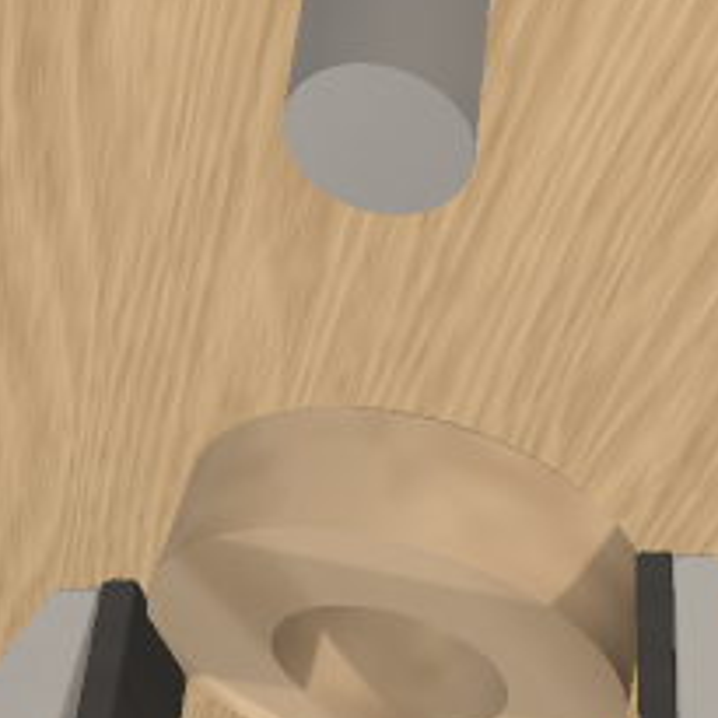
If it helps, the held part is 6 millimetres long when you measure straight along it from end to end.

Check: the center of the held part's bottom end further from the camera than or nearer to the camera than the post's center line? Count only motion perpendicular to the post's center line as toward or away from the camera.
further
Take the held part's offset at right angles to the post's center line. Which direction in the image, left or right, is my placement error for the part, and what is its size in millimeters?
Right, 4.2 mm
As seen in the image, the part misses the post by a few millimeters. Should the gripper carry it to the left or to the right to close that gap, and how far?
To the left, 4.2 mm
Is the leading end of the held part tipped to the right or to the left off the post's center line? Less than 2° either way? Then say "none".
right
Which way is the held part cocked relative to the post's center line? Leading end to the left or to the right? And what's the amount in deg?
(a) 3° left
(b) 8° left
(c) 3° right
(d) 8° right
d
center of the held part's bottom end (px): [422, 556]
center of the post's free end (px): [379, 143]
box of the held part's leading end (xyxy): [189, 400, 649, 677]
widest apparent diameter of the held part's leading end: 476 px
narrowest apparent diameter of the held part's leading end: 248 px
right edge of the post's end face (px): [474, 162]
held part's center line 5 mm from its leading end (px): [397, 648]
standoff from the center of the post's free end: 22.8 mm
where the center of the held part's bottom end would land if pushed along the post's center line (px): [458, 187]
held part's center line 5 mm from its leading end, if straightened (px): [413, 650]
